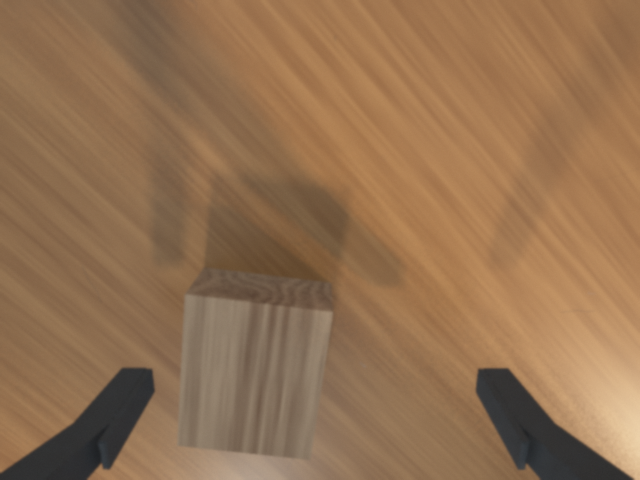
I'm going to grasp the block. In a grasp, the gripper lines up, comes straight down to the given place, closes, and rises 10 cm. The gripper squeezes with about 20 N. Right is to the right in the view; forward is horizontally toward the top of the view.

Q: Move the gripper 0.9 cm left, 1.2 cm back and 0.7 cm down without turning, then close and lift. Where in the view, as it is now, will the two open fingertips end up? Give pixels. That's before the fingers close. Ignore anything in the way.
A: [138, 395] and [439, 396]

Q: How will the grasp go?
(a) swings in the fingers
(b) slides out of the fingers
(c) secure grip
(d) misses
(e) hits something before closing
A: c

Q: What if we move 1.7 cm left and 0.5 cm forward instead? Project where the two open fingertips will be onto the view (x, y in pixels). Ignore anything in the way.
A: [101, 366] and [426, 366]

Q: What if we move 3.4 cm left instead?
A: [54, 379] and [376, 379]
